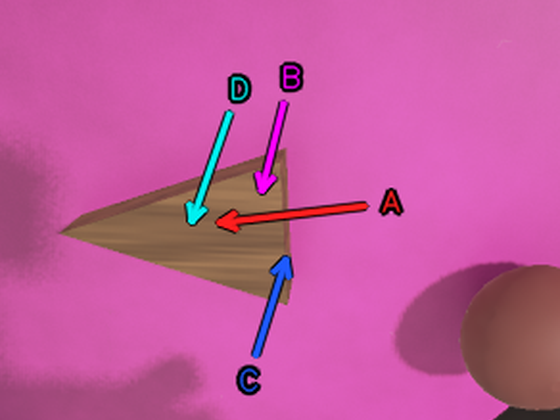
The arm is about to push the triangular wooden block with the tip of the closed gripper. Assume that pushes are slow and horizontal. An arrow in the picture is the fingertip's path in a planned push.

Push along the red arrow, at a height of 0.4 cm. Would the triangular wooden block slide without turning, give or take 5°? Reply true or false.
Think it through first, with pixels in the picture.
The push goes from (364, 206) to (220, 222).
In the picture, it goes mostly left.
The center of mass is at (214, 228). Projected to the push's height, it's at (217, 223).
The push's line passes through the center of mass.
Pushing left, through the center of mass, slides it with almost no turn.
Answer: true
